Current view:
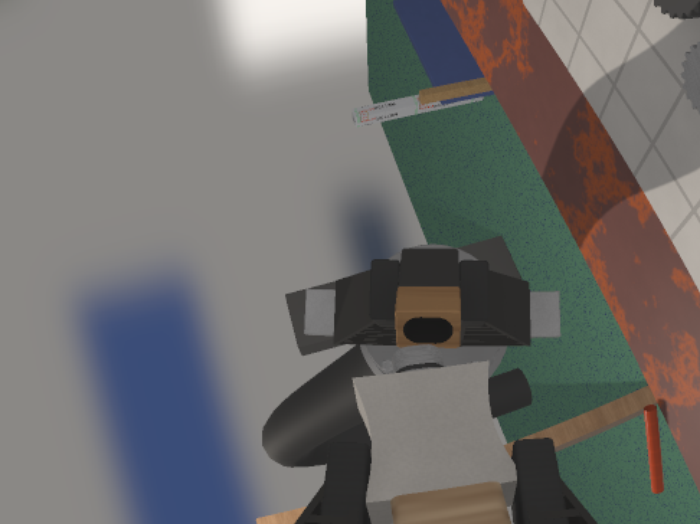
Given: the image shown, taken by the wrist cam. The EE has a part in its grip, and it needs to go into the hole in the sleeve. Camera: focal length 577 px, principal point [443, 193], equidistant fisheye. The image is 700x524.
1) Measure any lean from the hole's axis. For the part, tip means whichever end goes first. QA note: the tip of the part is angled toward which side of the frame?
Left
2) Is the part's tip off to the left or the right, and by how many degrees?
The left, 10°
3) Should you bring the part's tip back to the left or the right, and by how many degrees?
The right, 10°
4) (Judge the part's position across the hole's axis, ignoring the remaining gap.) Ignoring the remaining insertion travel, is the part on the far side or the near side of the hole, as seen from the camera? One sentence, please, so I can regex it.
It is on the far side.
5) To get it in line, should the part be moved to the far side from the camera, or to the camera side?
To the camera side, 2.3 mm.
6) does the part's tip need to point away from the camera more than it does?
yes
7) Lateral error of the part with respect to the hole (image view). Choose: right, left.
Left
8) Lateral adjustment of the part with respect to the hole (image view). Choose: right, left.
Right
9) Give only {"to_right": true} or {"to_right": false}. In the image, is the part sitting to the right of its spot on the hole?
{"to_right": false}
